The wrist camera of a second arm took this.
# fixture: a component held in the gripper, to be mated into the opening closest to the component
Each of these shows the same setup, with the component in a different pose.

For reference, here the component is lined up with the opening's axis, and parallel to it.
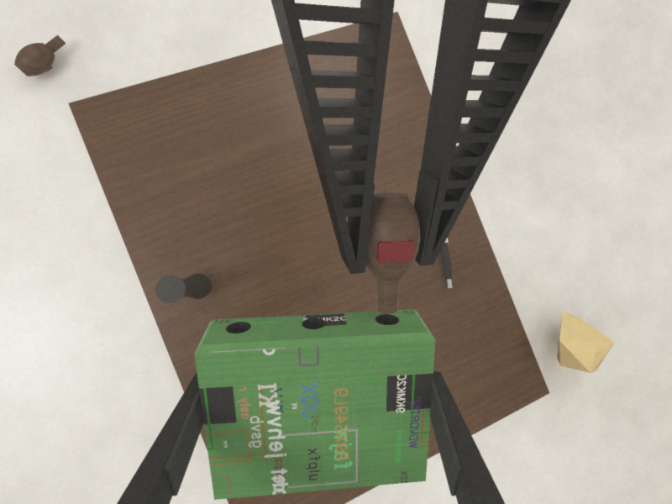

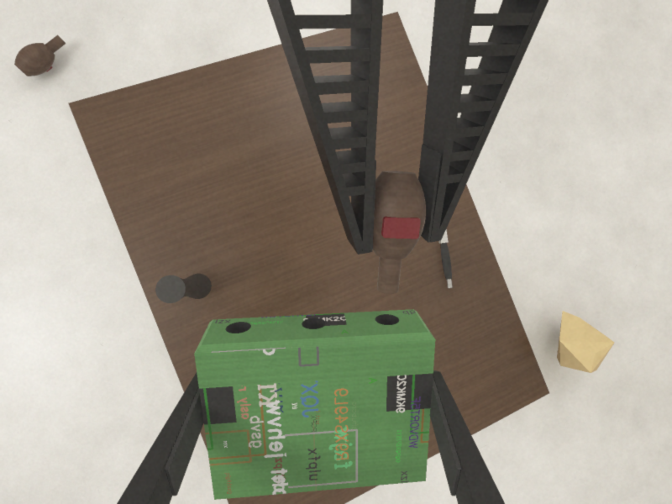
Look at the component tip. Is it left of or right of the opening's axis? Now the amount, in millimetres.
Left, 0.1 mm
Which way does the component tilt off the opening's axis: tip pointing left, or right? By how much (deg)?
Left, 3 degrees
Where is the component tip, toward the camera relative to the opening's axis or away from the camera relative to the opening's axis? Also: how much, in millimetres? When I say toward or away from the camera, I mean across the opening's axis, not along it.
Away, 0.2 mm
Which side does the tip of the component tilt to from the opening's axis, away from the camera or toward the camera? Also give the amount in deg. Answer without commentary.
Toward, 2 degrees
